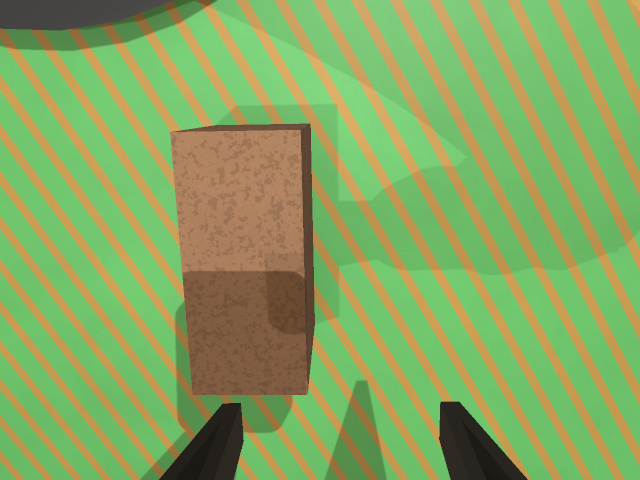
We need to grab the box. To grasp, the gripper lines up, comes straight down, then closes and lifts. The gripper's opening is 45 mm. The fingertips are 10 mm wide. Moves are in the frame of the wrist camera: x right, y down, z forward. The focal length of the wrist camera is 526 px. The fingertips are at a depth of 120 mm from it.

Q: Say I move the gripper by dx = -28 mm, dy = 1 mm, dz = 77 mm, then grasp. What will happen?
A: It's held firmly, and lifts cleanly.

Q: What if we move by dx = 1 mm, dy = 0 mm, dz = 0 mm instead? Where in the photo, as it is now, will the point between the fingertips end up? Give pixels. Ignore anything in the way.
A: (346, 421)

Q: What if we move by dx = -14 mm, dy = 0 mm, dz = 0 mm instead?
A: (279, 421)

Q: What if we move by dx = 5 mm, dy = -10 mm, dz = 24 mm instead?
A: (355, 355)

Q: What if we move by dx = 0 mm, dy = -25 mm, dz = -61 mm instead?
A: (361, 385)

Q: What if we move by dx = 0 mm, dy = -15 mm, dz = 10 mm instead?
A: (338, 347)
